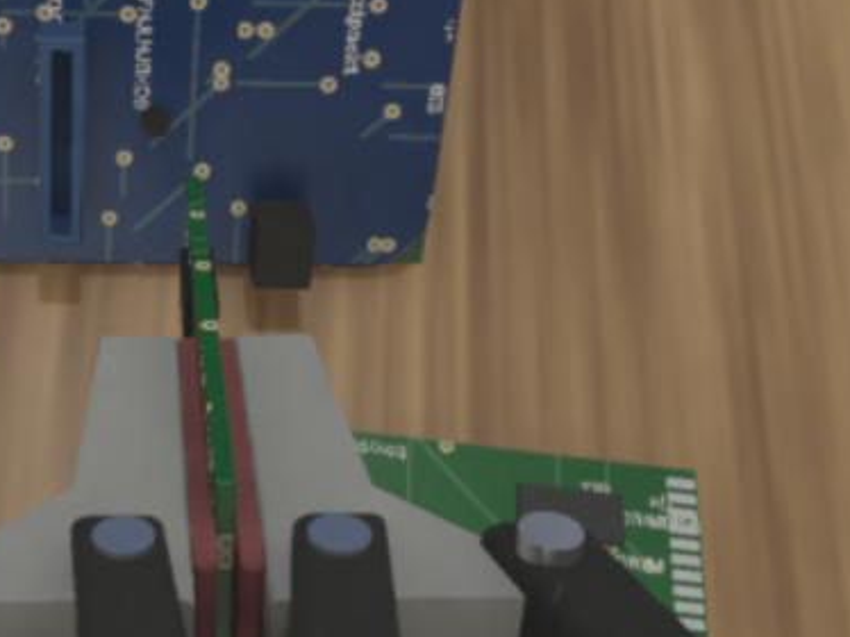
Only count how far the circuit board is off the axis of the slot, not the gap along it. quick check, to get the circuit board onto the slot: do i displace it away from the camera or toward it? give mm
toward the camera, 12 mm
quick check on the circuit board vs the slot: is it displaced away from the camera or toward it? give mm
away from the camera, 12 mm
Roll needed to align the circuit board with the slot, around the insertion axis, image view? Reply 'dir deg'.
cw 3
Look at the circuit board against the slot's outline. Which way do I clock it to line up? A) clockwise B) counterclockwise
A
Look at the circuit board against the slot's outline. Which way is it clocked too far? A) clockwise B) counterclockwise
B
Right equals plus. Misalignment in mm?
15 mm
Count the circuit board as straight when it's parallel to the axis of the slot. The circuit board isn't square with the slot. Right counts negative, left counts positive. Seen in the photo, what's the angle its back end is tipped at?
2°
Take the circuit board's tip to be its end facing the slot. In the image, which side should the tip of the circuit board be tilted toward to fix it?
Left
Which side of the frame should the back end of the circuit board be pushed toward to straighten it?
Right
